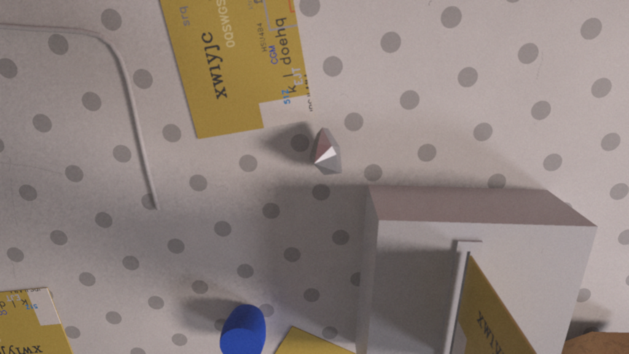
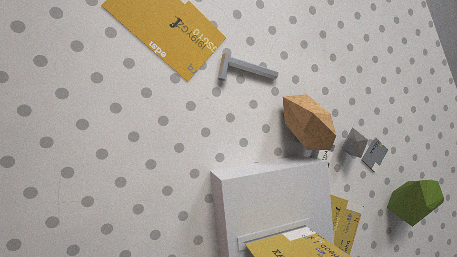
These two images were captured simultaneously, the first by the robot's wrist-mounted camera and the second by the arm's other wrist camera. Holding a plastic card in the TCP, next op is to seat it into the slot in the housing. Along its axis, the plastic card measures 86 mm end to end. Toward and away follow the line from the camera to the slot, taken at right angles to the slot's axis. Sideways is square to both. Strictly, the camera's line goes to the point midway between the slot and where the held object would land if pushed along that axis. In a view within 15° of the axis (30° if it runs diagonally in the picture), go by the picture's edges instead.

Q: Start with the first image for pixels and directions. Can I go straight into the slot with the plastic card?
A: Yes. It's lined up and straight, so push it straight in.
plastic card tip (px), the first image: [460, 312]
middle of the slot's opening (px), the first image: [458, 308]
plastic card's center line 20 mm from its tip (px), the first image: [477, 347]
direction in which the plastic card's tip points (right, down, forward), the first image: [0.01, -0.34, 0.94]
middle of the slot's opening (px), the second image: [275, 234]
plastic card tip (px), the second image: [277, 235]
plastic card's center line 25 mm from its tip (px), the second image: [296, 252]
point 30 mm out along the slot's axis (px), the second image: [298, 254]
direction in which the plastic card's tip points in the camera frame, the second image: [-0.30, -0.01, 0.95]
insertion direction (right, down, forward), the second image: [-0.30, -0.01, 0.95]
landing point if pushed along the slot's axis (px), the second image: [276, 234]
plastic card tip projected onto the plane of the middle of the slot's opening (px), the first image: [458, 308]
